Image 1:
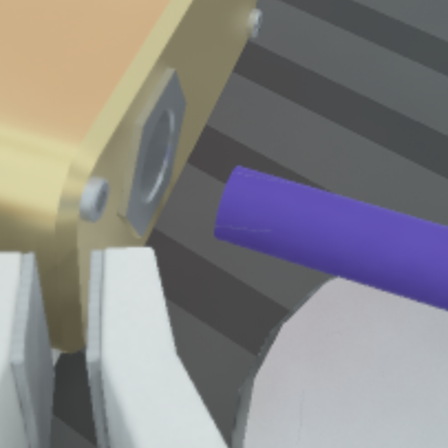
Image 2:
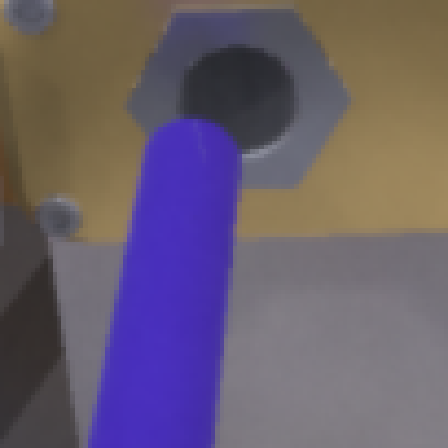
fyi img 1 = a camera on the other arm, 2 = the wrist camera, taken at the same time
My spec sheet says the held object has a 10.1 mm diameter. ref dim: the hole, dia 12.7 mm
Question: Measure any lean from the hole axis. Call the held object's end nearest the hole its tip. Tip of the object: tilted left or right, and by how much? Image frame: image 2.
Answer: Right by 2°

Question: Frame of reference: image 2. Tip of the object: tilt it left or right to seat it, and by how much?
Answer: Left by 2°

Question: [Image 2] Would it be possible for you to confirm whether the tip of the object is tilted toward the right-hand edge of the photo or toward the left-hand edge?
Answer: It is tilted toward the right-hand edge.

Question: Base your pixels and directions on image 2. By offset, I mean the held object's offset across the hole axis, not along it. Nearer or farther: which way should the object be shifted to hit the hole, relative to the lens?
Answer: Nearer

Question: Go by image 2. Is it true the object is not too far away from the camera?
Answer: No

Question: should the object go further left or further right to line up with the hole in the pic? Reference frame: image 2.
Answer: further right
